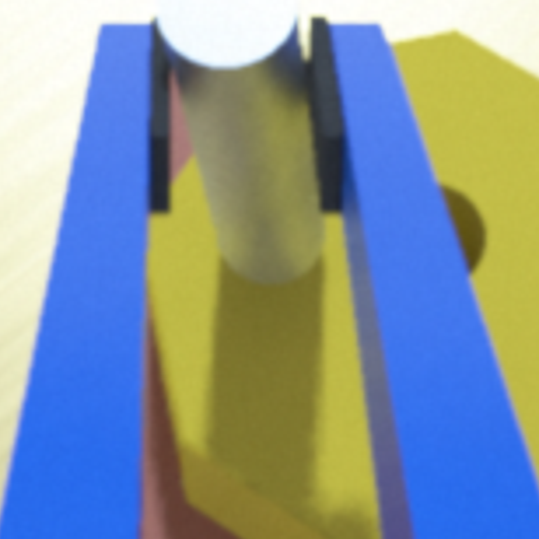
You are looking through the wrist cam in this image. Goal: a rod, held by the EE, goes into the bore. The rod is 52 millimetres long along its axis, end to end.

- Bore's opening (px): (430, 235)
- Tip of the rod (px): (271, 231)
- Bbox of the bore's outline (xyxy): [374, 182, 486, 289]
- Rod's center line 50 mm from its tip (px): (229, 12)
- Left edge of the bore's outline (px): (374, 227)
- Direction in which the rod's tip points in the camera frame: [0.10, 0.44, 0.89]
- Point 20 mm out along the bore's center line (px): (447, 159)
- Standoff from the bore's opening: 3.9 mm
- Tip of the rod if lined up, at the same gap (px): (433, 221)
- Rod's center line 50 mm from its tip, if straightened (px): (277, 3)
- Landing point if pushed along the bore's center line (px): (271, 244)
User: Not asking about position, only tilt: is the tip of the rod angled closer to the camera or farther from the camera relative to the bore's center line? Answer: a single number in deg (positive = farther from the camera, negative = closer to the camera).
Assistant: 1
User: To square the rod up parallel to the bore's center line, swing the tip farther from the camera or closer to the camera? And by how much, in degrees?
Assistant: Closer, 1 deg
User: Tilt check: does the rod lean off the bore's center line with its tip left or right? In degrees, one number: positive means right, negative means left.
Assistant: 4
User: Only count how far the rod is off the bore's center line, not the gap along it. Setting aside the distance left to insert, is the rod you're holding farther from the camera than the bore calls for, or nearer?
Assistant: Nearer
